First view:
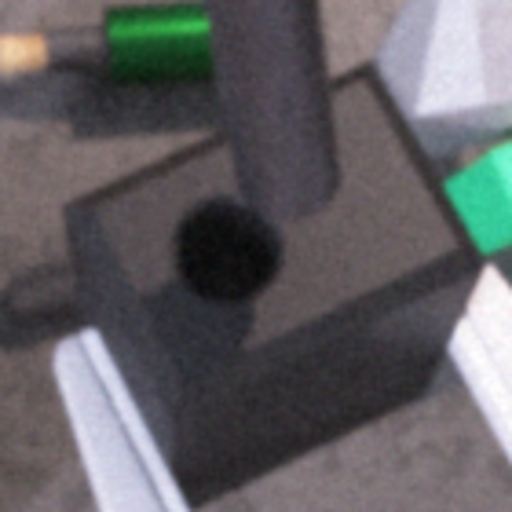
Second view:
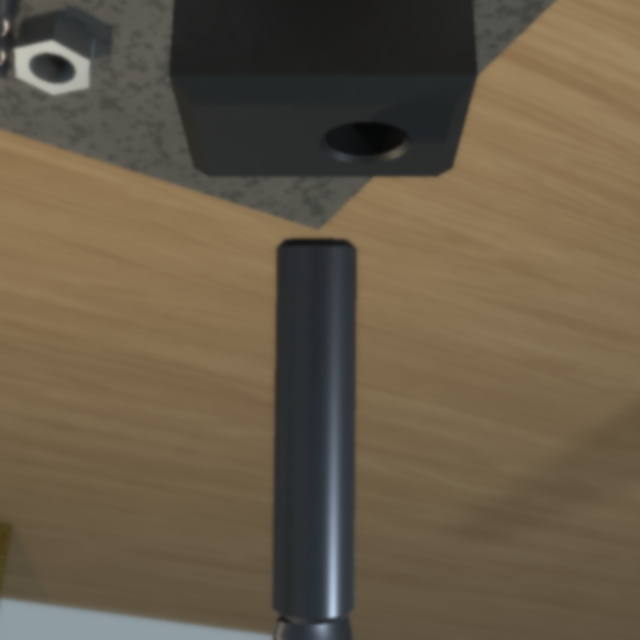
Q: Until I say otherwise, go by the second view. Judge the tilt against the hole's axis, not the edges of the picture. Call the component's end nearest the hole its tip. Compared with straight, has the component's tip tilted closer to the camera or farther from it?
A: Closer to the camera.
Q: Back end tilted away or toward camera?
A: away
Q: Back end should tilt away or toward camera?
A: toward
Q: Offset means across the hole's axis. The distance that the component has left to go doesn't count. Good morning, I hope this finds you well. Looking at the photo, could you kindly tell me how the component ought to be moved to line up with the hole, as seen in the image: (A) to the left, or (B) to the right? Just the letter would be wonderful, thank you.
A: B
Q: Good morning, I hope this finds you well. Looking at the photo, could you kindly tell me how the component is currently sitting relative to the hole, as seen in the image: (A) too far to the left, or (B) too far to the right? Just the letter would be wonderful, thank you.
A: A
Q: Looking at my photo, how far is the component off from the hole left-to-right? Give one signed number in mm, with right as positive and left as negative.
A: -6.1 mm
